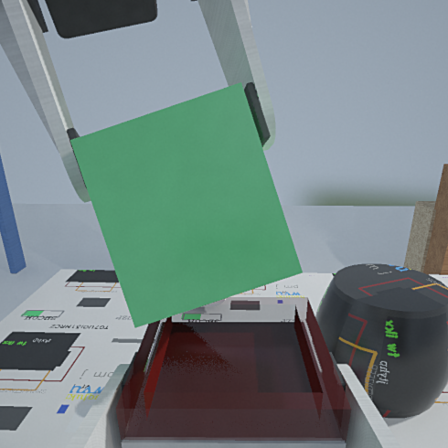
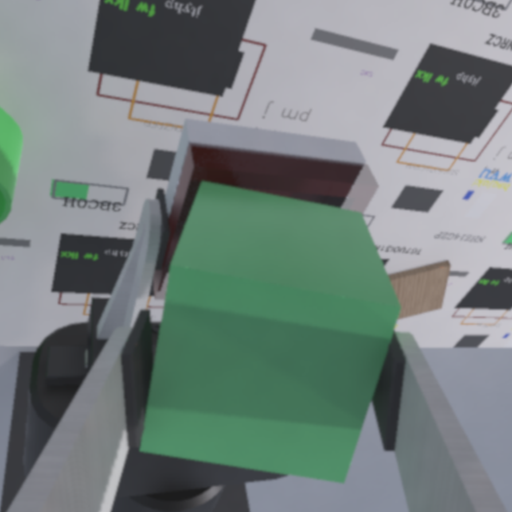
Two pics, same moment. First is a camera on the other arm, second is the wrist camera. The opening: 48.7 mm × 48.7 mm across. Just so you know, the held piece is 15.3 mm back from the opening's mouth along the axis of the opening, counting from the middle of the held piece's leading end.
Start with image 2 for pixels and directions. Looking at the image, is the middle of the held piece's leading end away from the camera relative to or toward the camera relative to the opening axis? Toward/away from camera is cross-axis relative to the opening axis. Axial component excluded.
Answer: toward
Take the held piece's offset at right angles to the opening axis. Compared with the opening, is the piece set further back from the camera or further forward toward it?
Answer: Further forward
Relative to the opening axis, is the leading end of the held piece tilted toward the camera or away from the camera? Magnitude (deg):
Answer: away, 26.3°
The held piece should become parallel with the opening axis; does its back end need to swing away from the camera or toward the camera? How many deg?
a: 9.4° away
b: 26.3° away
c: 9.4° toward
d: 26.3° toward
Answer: b
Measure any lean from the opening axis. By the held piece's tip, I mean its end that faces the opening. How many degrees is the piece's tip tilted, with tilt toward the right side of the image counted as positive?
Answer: 7.2°
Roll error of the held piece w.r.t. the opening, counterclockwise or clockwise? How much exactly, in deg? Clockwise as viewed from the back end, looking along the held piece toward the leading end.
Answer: counterclockwise, 3.9°
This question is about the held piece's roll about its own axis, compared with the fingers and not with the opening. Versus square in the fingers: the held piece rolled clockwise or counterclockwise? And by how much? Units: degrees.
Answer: clockwise, 10.5°
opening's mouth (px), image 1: (233, 340)
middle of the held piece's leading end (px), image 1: (220, 290)
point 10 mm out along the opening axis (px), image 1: (233, 314)
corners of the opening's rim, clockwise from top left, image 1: (170, 304), (295, 304), (323, 392), (143, 392)
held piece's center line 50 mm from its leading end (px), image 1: (172, 145)
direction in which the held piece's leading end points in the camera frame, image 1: [0.31, 0.95, 0.04]
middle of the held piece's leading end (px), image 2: (266, 268)
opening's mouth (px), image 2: (262, 245)
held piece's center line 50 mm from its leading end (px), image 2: (264, 375)
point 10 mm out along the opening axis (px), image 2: (268, 268)
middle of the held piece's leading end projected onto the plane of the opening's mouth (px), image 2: (256, 231)
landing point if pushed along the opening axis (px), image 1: (221, 330)
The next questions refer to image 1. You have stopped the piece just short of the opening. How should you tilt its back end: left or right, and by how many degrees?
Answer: Right, 17.9°
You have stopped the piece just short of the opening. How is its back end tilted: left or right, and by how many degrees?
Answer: Left, 17.9°
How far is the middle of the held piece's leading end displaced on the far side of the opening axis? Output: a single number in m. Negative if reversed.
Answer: 0.0062
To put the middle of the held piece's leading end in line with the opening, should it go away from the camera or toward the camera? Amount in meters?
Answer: toward, 0.0062 m
